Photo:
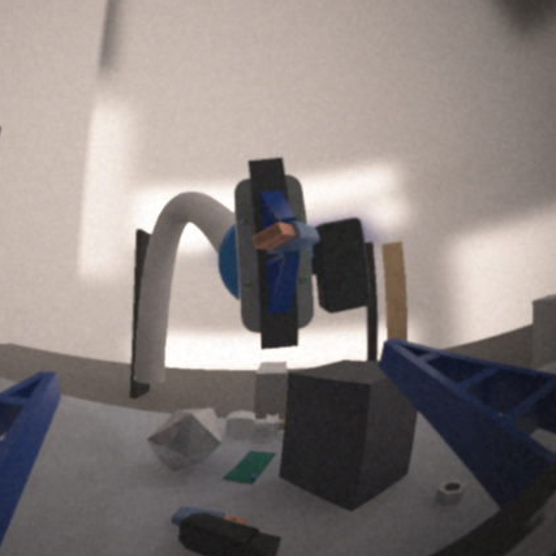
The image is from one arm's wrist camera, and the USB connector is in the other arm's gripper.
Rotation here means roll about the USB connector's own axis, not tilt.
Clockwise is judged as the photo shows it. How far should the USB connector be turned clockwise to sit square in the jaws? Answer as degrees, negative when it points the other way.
18
